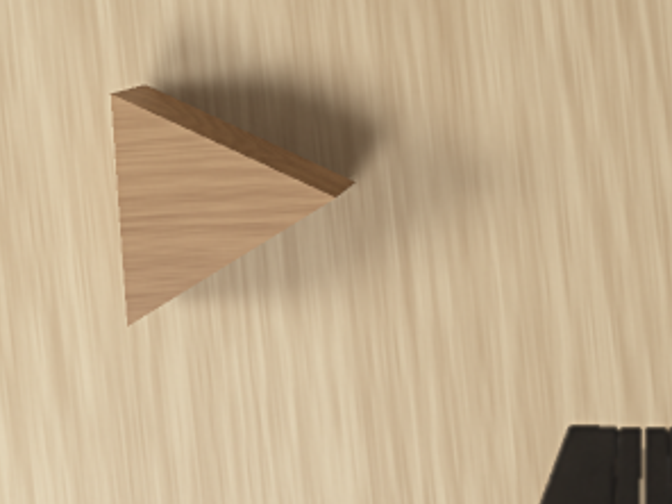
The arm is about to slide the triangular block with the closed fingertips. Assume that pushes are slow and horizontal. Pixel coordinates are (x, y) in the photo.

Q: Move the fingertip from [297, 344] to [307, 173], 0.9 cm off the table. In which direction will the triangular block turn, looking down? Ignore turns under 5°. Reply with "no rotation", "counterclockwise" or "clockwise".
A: counterclockwise
